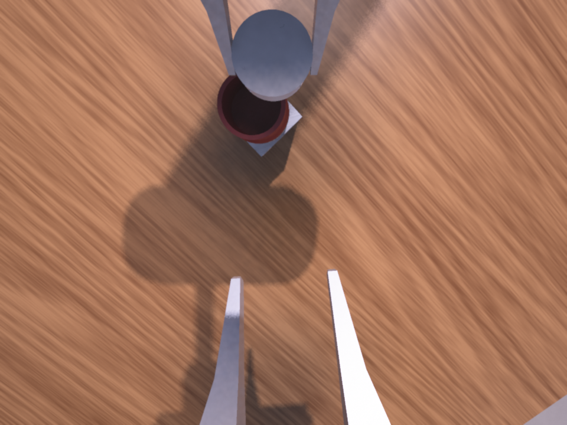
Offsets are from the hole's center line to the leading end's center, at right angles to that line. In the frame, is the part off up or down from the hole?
up
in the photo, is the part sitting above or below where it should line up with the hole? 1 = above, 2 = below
1
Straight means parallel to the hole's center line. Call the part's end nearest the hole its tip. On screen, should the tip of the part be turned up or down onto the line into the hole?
up
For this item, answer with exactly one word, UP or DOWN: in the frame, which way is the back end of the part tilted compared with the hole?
UP
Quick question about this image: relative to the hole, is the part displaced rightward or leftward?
It's displaced rightward.
